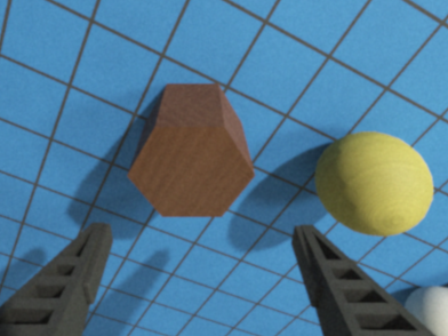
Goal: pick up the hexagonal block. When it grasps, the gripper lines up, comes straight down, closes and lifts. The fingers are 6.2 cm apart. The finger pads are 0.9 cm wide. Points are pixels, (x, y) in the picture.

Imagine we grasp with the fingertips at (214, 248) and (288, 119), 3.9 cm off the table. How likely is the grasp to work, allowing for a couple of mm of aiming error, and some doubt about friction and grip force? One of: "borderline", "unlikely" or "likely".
unlikely
